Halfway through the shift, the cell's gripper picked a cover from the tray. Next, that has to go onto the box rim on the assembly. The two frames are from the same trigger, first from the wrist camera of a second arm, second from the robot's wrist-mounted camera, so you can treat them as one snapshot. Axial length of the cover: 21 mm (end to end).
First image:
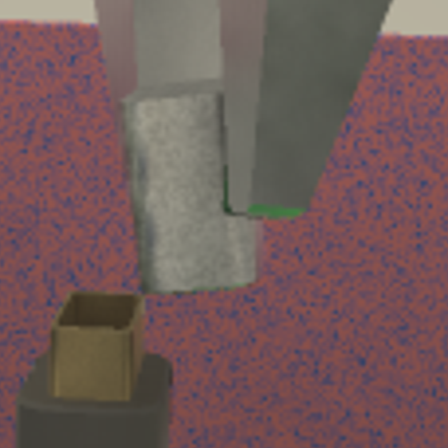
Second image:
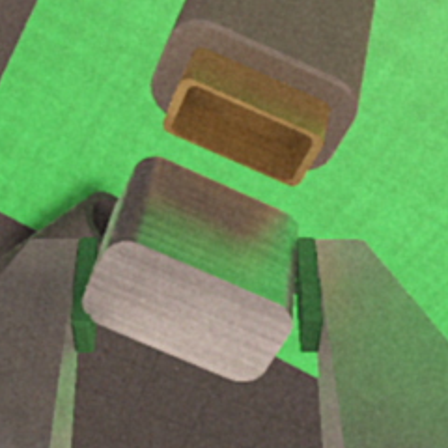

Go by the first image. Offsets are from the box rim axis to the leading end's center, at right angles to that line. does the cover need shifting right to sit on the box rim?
no
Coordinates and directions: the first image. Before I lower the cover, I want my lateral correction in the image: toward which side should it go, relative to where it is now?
The left.
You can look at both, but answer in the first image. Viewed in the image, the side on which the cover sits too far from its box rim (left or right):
Right
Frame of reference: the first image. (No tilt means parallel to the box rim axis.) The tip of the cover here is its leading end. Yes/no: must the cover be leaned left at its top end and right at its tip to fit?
no
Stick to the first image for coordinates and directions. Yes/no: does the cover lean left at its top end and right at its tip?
yes
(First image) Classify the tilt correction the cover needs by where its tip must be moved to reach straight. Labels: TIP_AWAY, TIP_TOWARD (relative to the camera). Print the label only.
TIP_AWAY
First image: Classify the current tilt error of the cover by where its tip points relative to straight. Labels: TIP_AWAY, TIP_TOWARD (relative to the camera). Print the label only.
TIP_TOWARD
